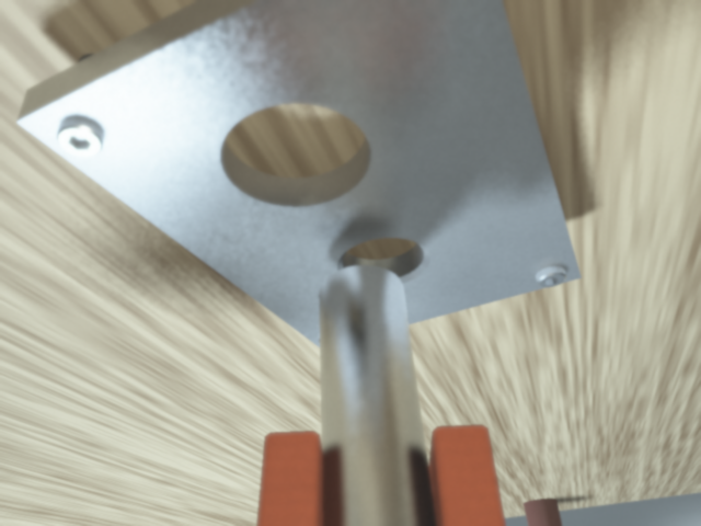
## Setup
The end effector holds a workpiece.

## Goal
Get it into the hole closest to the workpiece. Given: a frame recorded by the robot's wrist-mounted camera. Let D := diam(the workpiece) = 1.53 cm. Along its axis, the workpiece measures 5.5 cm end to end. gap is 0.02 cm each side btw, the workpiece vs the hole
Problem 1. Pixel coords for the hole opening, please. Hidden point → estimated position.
(383, 264)
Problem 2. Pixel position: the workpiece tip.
(361, 293)
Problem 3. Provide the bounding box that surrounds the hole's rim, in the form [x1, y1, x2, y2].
[342, 241, 424, 285]
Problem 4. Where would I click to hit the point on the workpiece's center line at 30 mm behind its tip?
(373, 451)
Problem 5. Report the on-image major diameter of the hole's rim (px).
82 px
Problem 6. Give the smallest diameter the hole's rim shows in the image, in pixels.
43 px
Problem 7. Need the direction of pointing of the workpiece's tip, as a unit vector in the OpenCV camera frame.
[-0.05, -0.74, 0.67]
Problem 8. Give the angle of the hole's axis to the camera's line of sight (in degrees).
58°
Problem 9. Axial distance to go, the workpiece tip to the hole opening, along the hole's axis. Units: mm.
6.8 mm
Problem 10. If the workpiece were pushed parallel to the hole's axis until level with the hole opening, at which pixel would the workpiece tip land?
(358, 261)
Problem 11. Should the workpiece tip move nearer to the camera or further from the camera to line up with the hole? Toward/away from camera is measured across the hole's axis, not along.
Further
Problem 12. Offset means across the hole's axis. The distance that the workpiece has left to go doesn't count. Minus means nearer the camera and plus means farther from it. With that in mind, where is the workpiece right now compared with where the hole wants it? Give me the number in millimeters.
-1.9 mm
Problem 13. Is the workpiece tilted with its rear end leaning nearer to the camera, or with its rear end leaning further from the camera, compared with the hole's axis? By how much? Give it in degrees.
Nearer, 10°
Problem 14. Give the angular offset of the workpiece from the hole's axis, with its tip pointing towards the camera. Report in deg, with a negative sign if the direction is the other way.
-10
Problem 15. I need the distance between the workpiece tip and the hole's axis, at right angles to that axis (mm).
5.1 mm
